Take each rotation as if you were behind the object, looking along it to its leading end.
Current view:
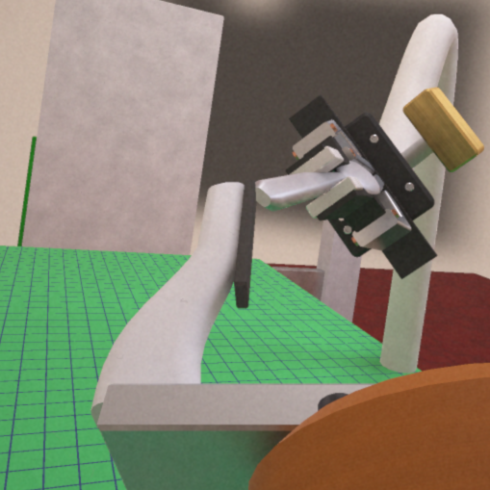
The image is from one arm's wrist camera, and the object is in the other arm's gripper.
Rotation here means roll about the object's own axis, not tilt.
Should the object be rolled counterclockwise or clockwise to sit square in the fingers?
Counterclockwise

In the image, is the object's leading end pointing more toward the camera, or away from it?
Toward

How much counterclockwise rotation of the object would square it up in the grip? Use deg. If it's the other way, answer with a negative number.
16
